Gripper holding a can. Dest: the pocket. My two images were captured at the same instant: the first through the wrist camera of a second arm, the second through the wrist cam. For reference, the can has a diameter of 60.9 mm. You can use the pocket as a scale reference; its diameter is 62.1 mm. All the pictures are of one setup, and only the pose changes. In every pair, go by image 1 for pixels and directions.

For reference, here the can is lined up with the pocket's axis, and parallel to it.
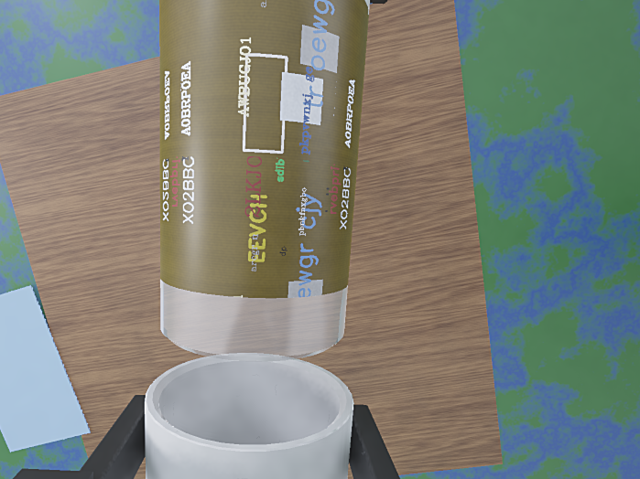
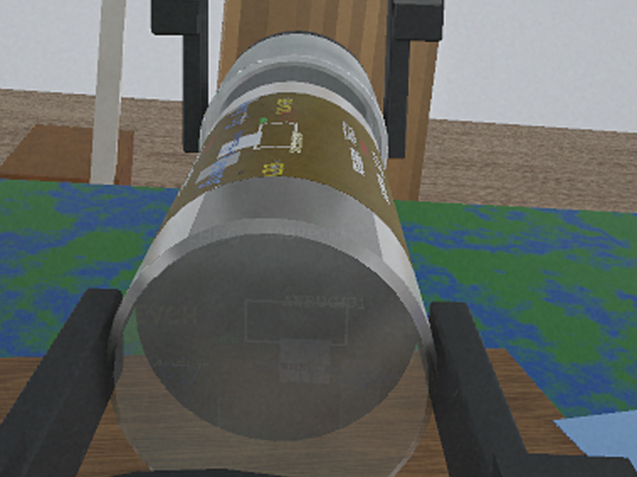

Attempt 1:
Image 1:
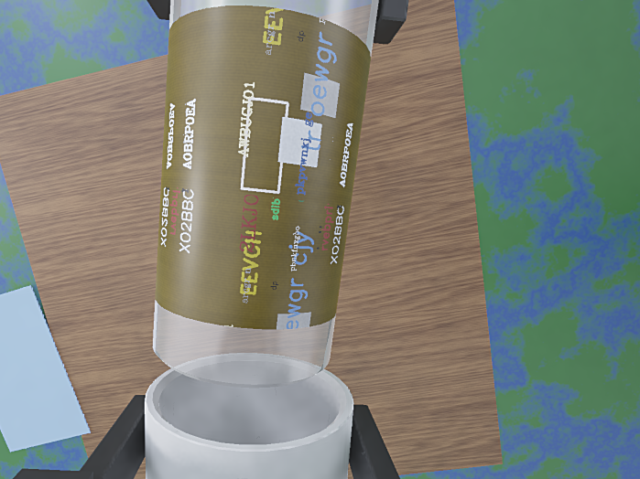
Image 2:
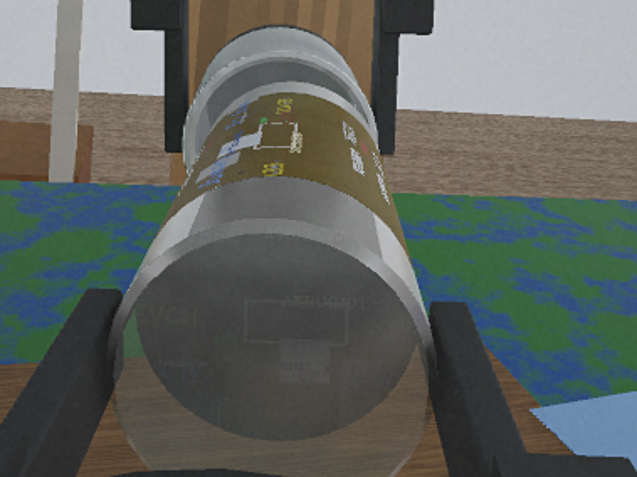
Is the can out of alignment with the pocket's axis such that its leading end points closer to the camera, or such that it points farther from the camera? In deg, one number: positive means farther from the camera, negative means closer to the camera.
1

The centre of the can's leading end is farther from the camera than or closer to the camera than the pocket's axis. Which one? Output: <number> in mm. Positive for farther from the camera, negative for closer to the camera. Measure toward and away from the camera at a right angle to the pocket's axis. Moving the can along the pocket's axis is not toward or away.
3

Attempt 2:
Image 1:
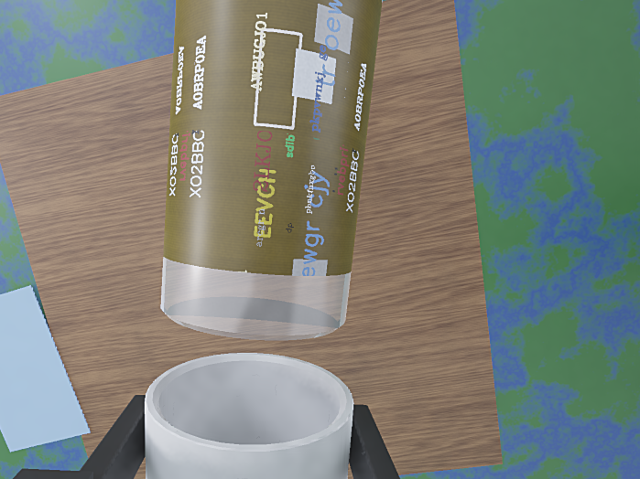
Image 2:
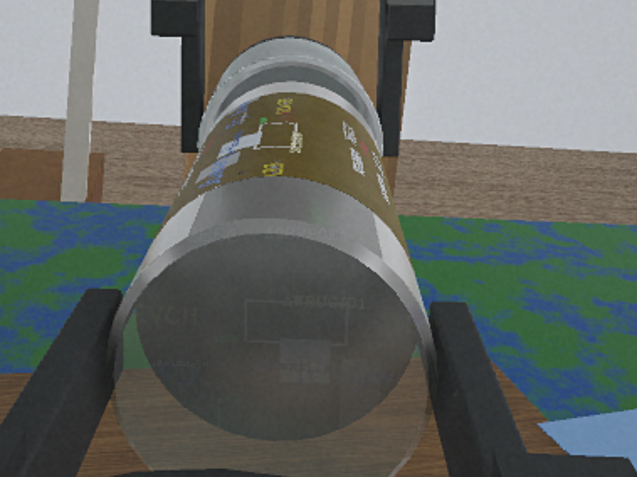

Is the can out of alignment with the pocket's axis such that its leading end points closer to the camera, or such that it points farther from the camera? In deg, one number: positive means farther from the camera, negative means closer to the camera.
-2

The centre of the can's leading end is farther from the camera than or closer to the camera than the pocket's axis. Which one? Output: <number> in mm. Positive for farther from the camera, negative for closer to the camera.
0
